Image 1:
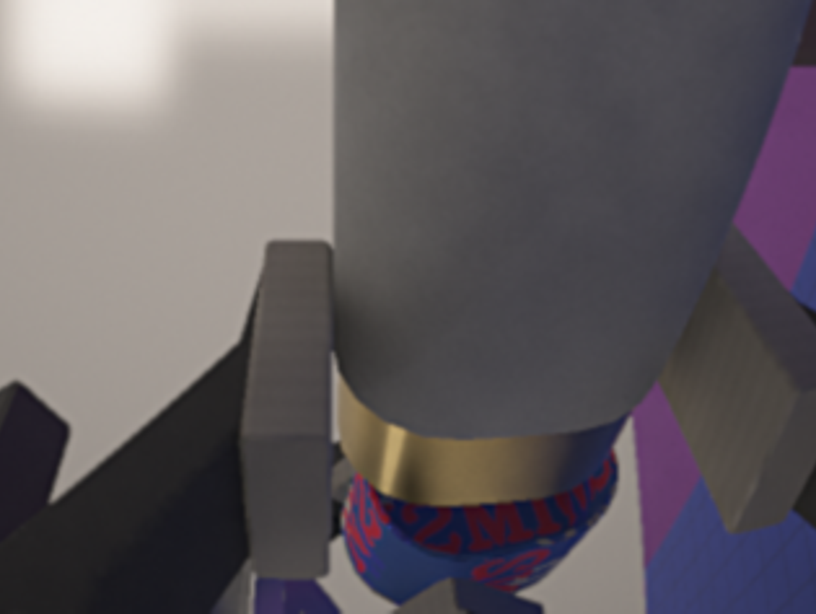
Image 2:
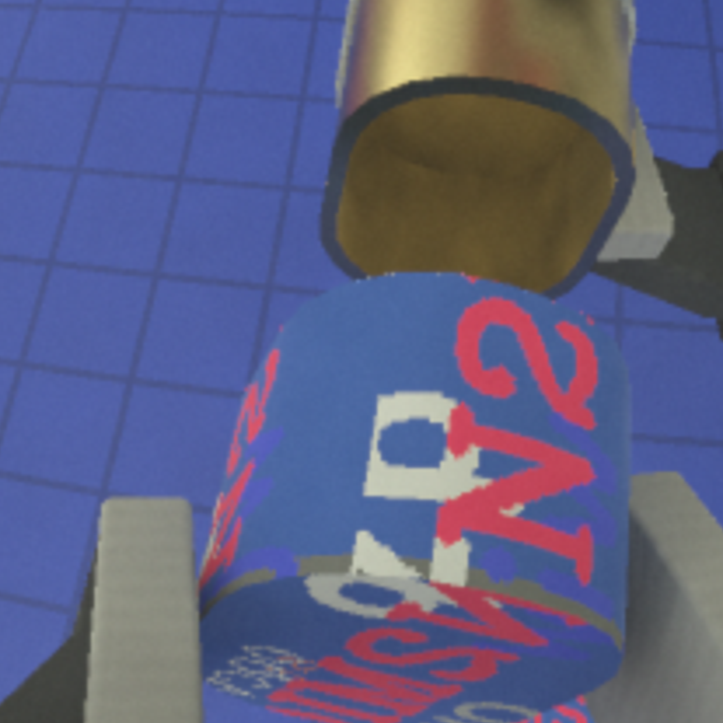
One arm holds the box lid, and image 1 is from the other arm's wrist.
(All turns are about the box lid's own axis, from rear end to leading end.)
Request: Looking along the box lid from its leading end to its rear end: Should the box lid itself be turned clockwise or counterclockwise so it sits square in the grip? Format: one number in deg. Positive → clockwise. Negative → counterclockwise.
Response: 12
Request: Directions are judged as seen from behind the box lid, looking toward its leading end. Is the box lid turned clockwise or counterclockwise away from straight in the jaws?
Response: clockwise
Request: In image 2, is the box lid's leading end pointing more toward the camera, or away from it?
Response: away
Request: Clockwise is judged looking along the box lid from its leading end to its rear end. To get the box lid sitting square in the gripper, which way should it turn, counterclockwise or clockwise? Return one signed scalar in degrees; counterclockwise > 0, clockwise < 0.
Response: -12
